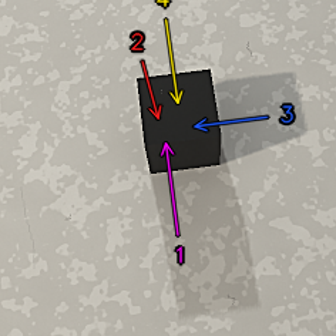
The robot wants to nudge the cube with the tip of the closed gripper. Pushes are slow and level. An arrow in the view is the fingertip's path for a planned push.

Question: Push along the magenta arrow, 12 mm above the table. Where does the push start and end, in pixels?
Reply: From (177, 235) to (165, 143)

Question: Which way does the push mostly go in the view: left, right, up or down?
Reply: up

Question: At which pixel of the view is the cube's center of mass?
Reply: (179, 123)

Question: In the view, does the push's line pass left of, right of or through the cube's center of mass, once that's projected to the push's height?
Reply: Left of it

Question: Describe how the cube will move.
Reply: It slides, and turns clockwise by about 30° (seen from above).
